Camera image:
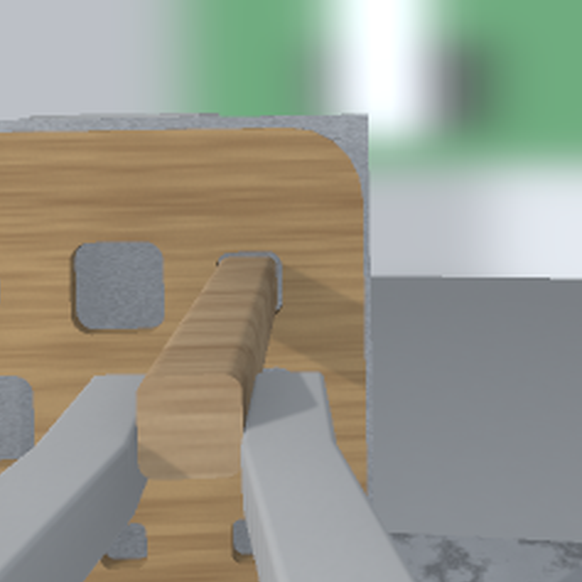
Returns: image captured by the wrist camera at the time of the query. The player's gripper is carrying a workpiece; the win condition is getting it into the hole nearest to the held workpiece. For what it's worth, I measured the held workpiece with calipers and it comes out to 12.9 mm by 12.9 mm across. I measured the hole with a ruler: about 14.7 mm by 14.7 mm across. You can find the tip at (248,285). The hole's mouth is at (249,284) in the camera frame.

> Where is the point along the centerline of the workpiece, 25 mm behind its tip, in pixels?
(235,316)

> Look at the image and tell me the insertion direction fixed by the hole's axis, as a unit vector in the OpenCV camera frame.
[-0.05, -0.03, 1.00]

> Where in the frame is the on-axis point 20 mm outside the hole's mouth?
(239,308)

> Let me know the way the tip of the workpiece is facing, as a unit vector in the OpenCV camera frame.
[-0.05, -0.03, 1.00]

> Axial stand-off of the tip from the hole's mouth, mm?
Unclear from nearly end-on: roughly 0 to 10 mm. A side view would help.

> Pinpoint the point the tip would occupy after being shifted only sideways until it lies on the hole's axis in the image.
(249,284)

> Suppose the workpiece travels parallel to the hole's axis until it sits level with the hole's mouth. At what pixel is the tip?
(248,285)

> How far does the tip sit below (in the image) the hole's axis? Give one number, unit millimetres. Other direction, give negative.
+0.1

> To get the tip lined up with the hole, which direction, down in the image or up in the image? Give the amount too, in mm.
0.1 mm up

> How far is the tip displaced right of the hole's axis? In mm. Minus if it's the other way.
-0.3
